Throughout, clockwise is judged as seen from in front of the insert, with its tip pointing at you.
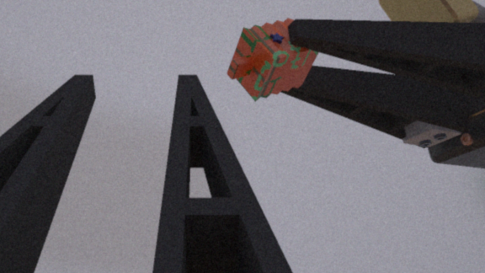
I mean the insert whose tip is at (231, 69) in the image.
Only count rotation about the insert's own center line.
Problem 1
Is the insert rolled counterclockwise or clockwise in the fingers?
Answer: Counterclockwise
